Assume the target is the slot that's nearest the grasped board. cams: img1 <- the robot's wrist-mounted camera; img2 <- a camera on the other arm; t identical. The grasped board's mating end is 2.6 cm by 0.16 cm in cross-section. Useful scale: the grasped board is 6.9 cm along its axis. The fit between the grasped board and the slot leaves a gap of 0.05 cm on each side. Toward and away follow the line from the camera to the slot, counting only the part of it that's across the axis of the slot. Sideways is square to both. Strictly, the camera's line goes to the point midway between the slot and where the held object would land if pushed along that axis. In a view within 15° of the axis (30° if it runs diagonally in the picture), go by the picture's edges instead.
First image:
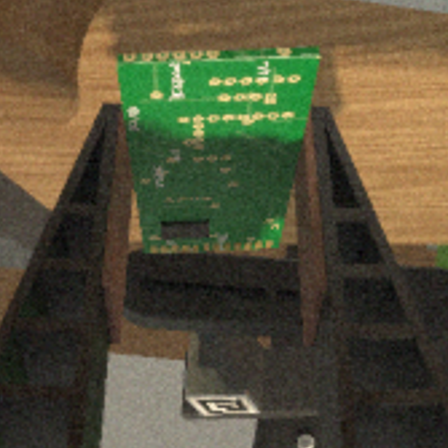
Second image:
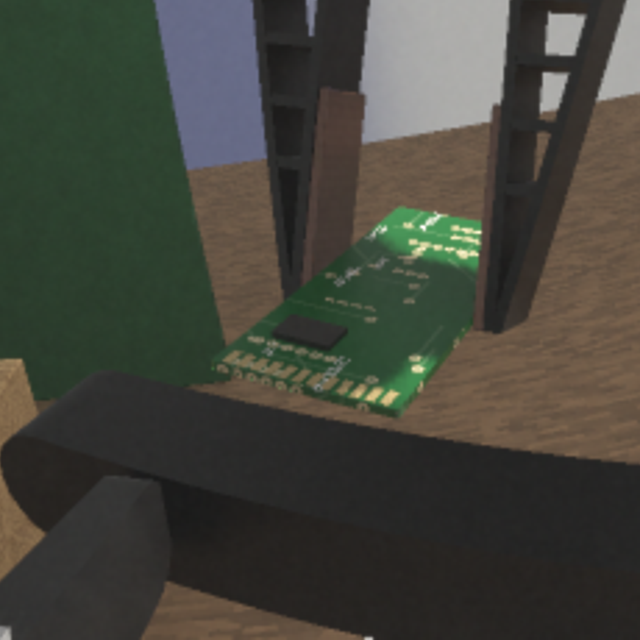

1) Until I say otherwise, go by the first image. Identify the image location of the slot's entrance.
[203, 289]
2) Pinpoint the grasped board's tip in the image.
[211, 247]
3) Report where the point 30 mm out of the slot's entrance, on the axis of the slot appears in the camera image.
[213, 257]
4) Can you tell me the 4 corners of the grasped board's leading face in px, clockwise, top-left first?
[144, 246], [277, 240], [278, 248], [144, 254]
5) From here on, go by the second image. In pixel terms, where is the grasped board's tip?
[301, 390]
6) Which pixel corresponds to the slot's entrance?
[217, 439]
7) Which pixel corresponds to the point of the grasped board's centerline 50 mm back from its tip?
[432, 258]
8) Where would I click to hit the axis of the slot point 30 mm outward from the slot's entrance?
[335, 318]
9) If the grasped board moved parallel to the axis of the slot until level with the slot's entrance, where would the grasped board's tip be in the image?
[225, 471]
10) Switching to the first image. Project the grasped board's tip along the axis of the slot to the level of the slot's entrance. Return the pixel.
[205, 268]
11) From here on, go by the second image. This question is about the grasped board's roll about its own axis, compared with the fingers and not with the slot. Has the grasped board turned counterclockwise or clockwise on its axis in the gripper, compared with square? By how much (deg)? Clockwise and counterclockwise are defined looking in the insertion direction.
Counterclockwise, 4°
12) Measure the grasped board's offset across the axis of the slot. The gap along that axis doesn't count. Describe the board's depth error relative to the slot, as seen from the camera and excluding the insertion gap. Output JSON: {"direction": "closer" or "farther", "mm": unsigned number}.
{"direction": "farther", "mm": 3.4}
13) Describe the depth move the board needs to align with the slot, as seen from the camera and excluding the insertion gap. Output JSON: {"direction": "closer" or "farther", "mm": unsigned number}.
{"direction": "closer", "mm": 3.4}
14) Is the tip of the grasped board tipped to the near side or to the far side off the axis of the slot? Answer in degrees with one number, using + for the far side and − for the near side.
-7
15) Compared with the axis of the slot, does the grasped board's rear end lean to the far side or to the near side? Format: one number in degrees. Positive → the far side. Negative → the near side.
7
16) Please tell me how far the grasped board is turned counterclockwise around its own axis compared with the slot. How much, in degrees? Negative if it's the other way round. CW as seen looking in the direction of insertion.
7
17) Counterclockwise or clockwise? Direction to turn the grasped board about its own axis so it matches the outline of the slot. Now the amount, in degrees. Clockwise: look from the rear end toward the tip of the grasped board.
Clockwise, 7°
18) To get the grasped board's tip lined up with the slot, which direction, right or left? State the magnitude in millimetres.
Left, 3.2 mm
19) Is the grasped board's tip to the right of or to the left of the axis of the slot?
Right
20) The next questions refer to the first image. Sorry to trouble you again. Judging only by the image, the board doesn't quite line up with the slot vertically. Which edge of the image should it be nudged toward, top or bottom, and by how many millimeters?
Bottom, 4.6 mm
